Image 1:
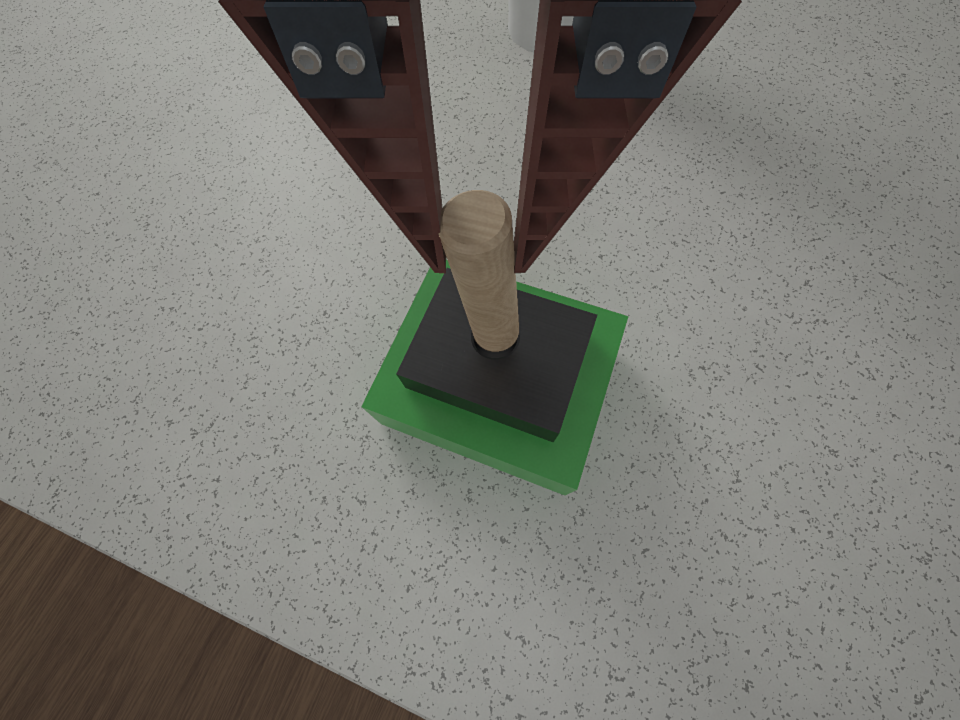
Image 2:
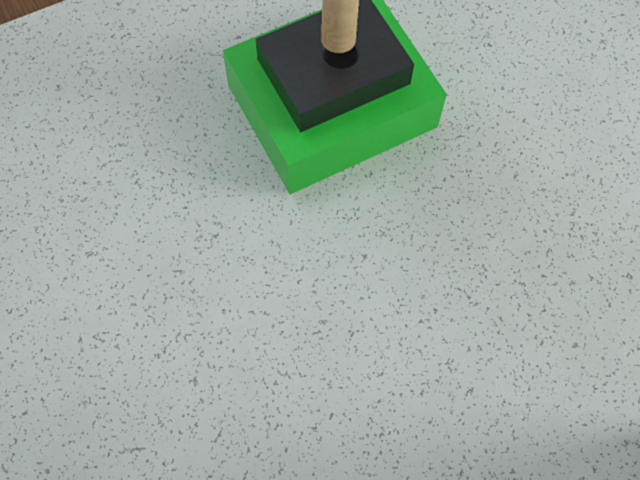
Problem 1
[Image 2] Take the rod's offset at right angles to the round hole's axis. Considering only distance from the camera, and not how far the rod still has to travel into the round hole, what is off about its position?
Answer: It is too far from the camera
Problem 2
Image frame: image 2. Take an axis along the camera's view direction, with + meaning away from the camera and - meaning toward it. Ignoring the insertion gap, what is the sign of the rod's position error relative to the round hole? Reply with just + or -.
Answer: +
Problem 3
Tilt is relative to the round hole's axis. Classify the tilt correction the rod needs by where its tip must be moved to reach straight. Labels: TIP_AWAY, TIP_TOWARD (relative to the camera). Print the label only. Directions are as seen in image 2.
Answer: TIP_AWAY
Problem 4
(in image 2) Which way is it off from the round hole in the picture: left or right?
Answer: Left
